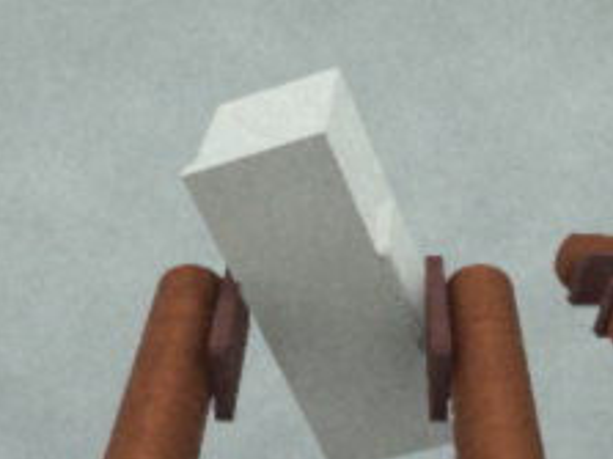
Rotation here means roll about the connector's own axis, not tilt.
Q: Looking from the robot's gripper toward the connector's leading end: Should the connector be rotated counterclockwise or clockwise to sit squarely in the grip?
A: clockwise
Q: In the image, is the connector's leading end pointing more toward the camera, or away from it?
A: away
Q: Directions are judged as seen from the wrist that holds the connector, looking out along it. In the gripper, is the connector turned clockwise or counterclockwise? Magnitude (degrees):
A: 20 degrees counterclockwise
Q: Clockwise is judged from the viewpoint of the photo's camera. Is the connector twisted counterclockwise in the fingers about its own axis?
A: yes
